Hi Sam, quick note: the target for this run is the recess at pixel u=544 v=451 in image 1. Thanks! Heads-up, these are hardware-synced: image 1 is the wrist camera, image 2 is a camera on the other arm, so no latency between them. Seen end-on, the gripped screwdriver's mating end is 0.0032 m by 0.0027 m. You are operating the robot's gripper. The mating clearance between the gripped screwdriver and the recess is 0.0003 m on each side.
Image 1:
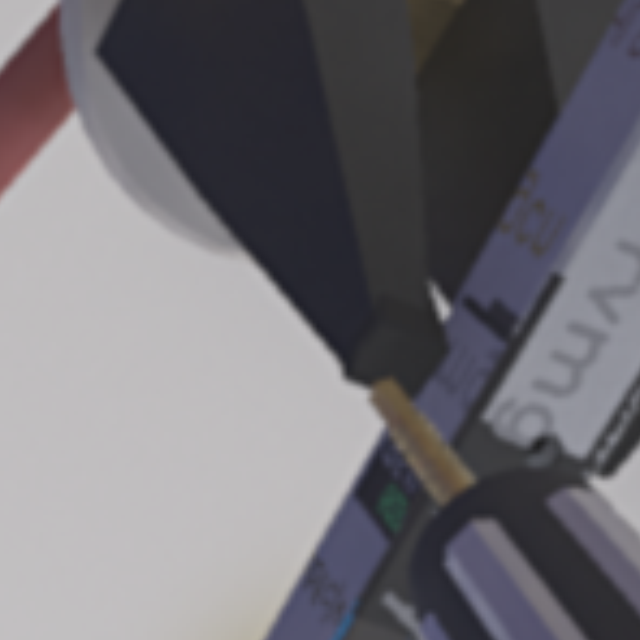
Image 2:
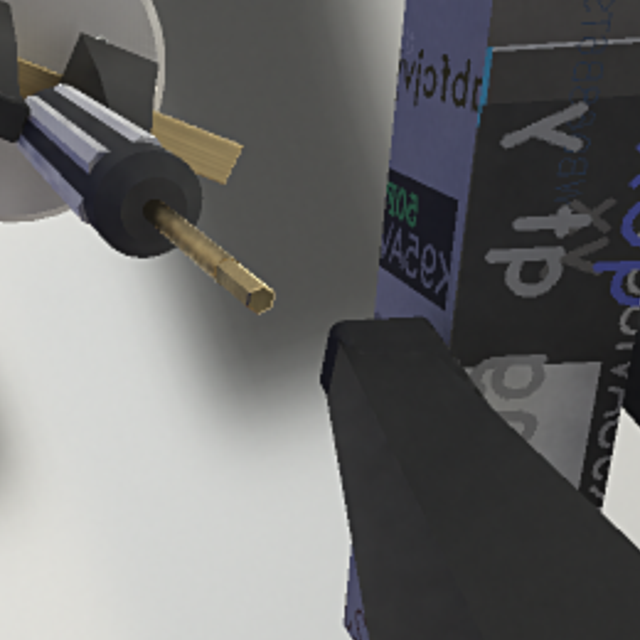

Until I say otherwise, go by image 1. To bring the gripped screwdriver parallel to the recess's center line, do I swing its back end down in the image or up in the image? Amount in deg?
down, 1 deg
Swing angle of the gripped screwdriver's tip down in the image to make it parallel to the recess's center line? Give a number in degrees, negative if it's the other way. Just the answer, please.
-1
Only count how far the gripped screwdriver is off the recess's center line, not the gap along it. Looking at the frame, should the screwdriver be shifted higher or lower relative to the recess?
Lower
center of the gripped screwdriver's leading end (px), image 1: [384, 394]
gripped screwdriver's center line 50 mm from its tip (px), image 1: [540, 603]
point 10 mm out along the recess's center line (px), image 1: [582, 489]
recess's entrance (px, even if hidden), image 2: [463, 297]
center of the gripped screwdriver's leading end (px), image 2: [261, 300]
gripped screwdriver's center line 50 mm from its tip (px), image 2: [134, 194]
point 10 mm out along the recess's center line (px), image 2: [418, 268]
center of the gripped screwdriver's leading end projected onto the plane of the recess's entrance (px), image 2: [269, 308]
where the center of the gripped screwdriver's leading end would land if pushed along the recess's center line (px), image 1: [376, 385]
